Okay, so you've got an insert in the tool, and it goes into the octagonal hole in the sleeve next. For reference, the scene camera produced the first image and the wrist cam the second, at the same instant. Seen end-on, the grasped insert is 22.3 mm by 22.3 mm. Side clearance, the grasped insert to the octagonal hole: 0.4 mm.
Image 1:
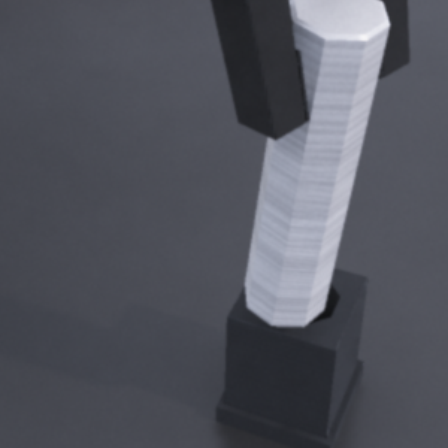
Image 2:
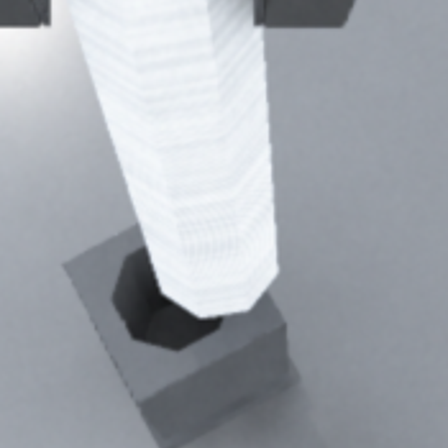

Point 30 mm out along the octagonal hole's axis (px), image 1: (305, 220)
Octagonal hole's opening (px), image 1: (299, 296)
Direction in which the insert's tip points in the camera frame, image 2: [0.09, 0.27, 0.96]

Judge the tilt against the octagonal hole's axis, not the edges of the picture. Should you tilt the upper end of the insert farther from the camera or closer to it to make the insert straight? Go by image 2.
closer

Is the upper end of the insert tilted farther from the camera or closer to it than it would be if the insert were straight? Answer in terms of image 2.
farther
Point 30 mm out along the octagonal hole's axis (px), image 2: (149, 234)
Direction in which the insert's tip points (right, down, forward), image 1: [-0.04, 0.76, 0.65]
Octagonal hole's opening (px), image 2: (172, 292)

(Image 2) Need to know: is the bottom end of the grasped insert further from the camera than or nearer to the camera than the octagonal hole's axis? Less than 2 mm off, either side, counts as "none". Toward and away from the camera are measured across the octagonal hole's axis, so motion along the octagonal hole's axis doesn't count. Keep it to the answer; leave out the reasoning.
none
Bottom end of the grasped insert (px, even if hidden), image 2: (217, 263)
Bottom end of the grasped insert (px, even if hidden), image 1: (283, 298)
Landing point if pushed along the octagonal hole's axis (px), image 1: (282, 315)
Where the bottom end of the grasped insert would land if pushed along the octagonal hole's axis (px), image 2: (220, 276)
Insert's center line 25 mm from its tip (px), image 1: (295, 239)
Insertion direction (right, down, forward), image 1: [0.03, 0.81, 0.59]

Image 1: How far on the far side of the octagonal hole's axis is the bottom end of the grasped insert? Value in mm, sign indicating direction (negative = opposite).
-9.1
